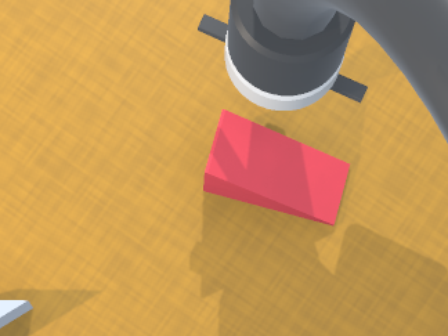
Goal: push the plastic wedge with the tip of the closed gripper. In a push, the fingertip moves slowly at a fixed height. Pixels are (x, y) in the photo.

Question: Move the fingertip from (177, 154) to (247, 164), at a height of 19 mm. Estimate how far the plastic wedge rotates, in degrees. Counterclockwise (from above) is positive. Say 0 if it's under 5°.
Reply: 0
